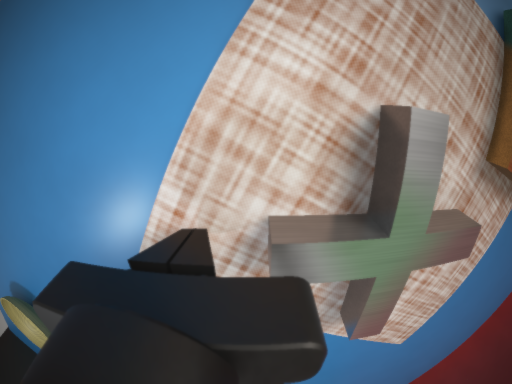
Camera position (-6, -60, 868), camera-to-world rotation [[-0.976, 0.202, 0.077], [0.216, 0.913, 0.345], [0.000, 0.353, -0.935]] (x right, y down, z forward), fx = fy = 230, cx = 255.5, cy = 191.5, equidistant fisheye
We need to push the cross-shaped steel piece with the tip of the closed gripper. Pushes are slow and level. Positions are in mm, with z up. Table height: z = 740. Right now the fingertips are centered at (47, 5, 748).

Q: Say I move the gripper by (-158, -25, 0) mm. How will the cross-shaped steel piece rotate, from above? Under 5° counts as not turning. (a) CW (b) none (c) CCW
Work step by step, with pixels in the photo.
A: The push goes from (196, 236) to (429, 150).
In the photo, it goes mostly right.
The center of mass is at (390, 242). Projected to the push's height, it's at (385, 236).
The push's line passes above the center of mass.
Pushing right, above the center of mass, turns it clockwise.
Answer: a
